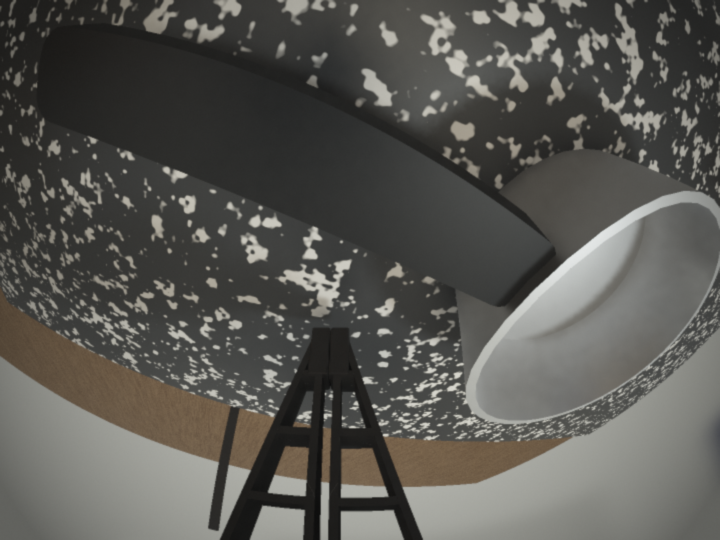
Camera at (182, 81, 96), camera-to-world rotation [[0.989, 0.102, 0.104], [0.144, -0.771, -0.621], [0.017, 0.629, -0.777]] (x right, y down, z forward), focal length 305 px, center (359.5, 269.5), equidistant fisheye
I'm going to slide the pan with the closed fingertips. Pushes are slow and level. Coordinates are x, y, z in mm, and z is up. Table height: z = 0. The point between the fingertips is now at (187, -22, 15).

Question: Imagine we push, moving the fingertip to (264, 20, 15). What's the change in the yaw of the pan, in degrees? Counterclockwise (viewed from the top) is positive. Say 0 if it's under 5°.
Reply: 0

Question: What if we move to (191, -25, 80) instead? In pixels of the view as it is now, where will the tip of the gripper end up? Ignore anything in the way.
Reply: (337, 494)

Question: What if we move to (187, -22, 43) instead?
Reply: (328, 394)
